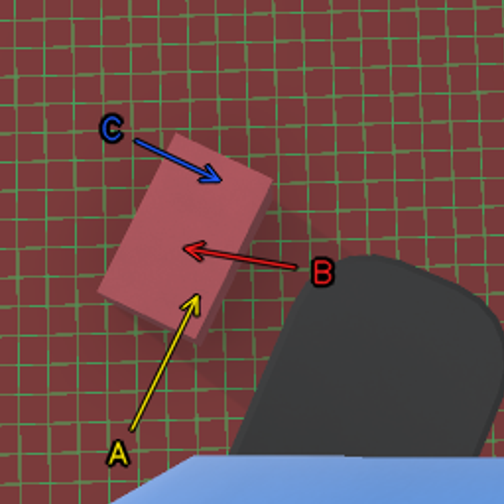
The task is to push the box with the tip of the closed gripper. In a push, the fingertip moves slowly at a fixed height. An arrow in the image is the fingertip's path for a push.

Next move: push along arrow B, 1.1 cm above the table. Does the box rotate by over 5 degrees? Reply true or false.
false
